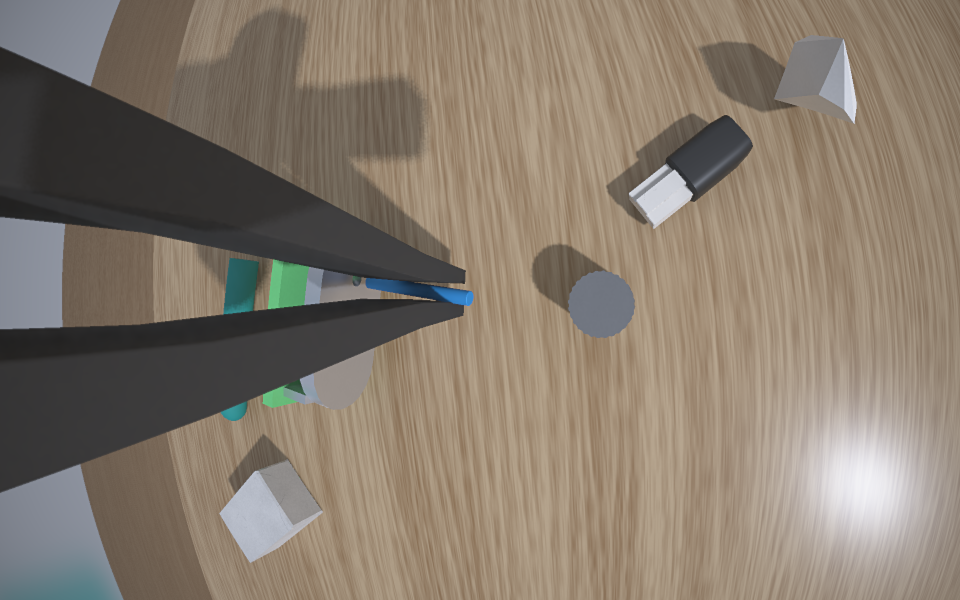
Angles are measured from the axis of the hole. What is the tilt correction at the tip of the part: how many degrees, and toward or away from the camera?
4° toward the camera
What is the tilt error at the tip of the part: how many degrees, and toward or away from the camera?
4° away from the camera
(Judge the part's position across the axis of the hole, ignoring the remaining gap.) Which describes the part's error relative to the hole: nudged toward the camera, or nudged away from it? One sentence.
It's nudged away from the camera.
